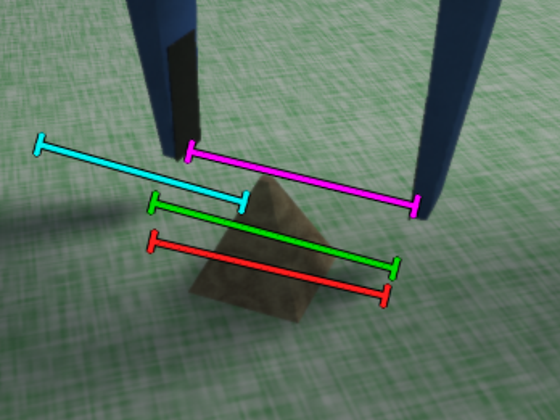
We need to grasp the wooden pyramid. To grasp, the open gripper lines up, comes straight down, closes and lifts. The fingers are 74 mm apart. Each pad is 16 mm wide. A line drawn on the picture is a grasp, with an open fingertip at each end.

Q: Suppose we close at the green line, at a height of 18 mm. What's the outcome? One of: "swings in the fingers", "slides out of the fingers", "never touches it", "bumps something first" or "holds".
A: holds
